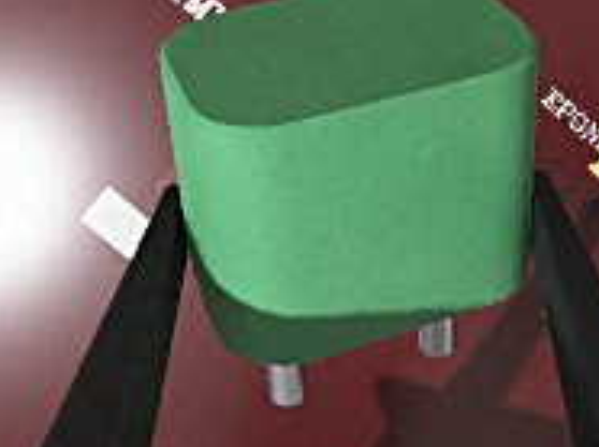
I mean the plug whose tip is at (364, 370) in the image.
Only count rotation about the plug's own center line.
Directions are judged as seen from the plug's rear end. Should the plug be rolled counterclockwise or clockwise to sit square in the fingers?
Clockwise
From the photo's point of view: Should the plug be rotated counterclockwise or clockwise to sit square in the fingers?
Clockwise
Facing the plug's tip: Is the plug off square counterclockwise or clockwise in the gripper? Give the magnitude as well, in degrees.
Clockwise, 21 degrees
